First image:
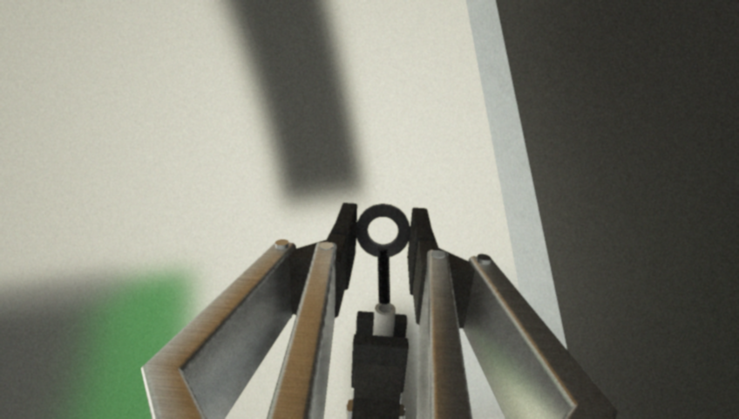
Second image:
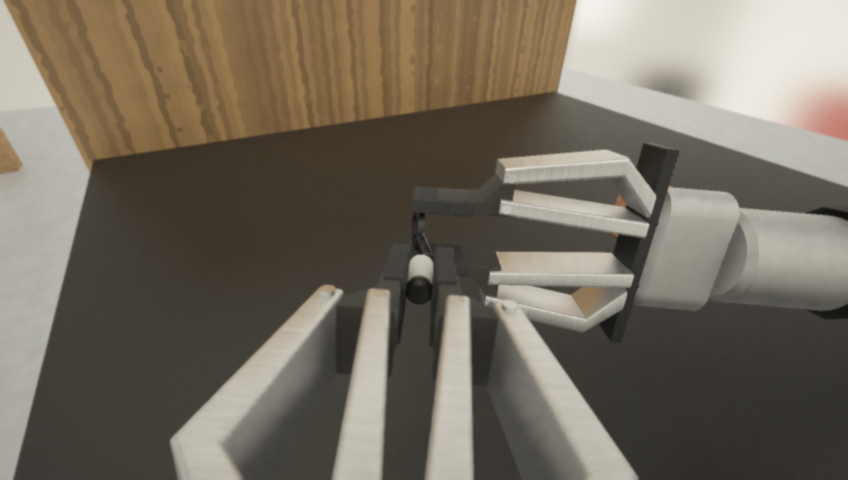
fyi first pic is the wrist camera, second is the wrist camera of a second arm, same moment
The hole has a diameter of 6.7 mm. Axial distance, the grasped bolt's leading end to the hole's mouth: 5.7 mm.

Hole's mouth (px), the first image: (385, 308)
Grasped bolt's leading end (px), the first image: (384, 301)
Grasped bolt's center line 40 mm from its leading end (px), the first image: (382, 220)
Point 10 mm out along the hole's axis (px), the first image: (386, 291)
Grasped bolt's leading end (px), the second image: (427, 259)
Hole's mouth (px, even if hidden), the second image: (421, 265)
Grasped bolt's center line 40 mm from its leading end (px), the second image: (417, 223)
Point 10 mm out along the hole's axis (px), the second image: (422, 256)
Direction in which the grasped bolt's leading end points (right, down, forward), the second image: [0.13, 0.44, -0.89]
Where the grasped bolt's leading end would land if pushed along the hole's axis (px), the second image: (427, 264)
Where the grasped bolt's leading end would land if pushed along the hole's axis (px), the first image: (383, 311)
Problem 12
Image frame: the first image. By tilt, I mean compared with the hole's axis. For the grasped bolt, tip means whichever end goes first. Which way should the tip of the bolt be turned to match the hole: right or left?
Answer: Left
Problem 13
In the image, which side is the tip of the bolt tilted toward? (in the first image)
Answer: Right
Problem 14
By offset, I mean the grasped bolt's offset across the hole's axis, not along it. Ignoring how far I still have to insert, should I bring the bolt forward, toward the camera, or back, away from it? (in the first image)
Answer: I should bring it back.
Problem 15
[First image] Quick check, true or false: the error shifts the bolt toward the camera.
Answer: True
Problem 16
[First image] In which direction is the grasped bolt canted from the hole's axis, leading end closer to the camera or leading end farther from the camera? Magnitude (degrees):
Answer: Closer, 10°
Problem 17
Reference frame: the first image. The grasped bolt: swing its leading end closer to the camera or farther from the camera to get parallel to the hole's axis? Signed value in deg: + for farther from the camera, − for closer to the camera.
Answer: 10
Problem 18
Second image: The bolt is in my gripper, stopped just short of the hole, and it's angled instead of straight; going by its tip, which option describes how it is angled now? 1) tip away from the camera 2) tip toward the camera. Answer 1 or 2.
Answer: 1
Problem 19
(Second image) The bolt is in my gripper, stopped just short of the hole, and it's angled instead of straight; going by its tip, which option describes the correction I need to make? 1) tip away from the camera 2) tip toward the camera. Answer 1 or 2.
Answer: 2
